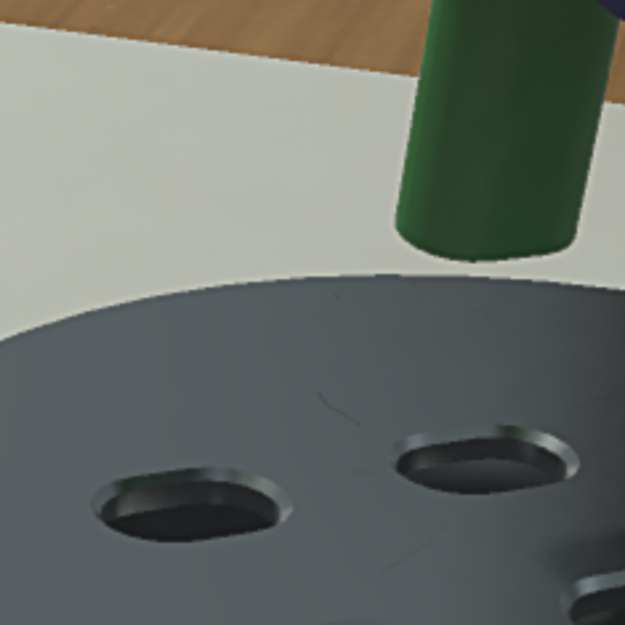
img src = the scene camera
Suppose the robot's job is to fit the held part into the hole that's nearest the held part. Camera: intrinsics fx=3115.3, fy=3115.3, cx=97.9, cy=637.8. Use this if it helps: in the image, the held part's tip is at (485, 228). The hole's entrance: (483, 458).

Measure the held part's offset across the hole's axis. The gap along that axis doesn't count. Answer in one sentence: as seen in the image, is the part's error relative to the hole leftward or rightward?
Its error is leftward.
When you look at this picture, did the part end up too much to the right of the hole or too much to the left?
left
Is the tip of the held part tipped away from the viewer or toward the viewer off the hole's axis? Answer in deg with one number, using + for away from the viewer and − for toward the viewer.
5
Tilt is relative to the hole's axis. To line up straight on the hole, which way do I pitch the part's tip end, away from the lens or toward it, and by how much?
Toward the lens, 5°
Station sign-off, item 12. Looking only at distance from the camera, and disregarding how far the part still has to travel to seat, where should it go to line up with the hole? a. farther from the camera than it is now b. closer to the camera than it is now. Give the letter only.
a
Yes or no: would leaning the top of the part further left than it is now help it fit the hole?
yes
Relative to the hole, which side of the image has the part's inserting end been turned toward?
Left
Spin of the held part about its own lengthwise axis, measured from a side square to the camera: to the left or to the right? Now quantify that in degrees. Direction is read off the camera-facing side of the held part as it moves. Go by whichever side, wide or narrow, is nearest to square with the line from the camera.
Right, 34°
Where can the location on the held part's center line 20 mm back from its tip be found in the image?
(523, 23)
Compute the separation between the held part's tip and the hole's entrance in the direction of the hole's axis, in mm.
27.6 mm
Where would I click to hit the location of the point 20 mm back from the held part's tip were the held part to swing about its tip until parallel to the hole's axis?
(511, 14)
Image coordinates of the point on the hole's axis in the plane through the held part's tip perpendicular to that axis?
(517, 192)
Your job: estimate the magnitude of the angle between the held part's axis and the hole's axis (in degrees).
6°
